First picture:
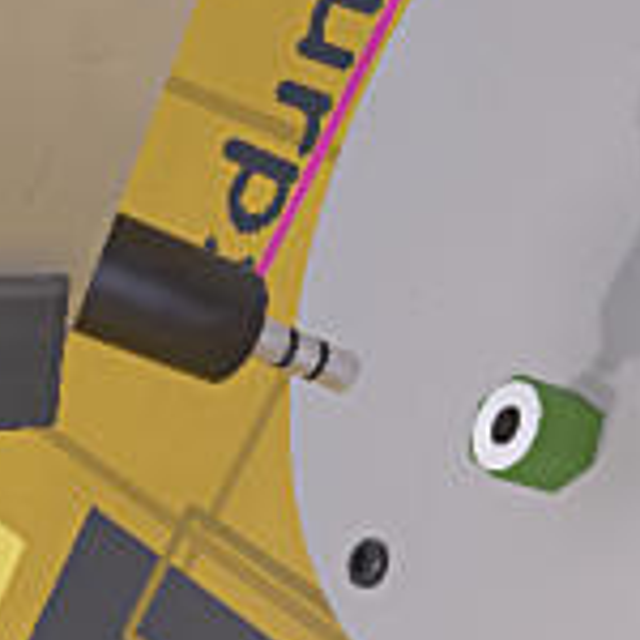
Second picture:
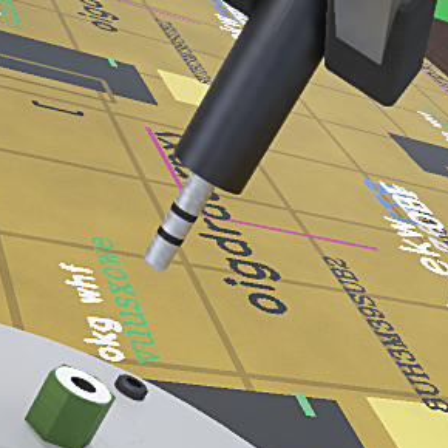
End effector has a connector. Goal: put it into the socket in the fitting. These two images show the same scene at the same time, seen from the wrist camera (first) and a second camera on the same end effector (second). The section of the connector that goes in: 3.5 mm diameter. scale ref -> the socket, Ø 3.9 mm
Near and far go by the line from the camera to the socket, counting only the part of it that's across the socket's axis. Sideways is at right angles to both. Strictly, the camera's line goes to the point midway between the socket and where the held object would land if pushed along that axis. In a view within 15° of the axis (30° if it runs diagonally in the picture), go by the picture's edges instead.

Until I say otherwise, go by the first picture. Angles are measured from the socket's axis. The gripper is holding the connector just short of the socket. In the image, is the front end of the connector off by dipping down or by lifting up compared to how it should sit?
down
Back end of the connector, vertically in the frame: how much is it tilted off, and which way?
4°, up
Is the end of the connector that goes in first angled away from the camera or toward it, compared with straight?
away
